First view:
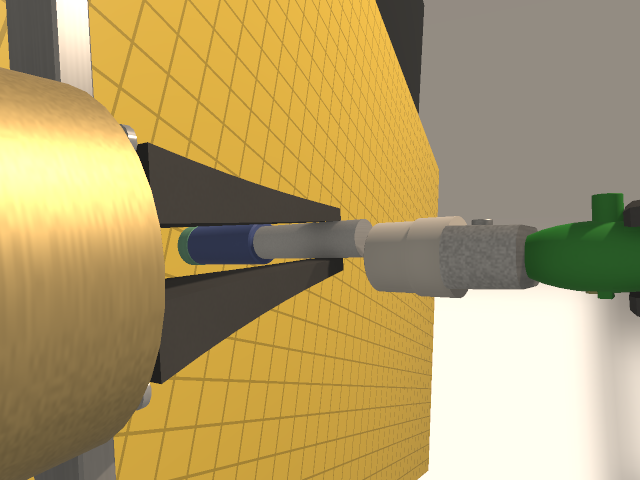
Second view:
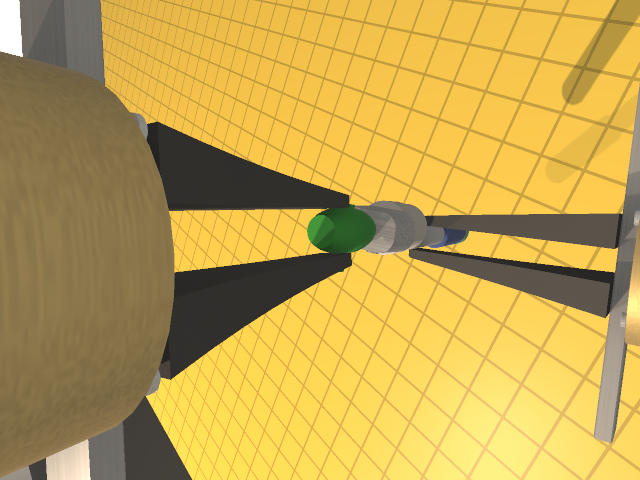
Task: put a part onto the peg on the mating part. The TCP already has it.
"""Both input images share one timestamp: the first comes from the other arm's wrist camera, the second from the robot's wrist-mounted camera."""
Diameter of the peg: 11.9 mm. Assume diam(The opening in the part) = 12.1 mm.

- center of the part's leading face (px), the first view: (381, 257)
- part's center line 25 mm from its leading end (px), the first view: (465, 256)
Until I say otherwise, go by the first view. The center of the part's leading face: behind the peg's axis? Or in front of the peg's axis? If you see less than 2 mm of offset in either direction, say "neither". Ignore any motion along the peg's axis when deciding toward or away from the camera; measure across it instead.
in front
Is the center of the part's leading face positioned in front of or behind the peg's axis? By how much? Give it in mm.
in front, 3.2 mm
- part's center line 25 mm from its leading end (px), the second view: (381, 228)
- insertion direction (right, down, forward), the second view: [0.53, -0.04, 0.85]
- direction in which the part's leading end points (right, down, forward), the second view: [0.53, -0.03, 0.85]
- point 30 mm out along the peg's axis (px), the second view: (374, 241)
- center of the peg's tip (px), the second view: (403, 237)
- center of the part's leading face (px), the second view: (405, 226)
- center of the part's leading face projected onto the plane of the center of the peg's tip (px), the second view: (411, 226)
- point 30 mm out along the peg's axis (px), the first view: (460, 234)
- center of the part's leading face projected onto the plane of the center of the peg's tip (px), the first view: (360, 257)
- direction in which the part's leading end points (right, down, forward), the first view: [-0.80, 0.04, 0.60]
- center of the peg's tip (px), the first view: (365, 238)
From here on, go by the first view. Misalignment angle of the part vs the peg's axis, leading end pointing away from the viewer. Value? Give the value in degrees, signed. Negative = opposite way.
0.0
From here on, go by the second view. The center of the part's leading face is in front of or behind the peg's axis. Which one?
in front
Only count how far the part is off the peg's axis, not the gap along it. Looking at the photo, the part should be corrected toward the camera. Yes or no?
No
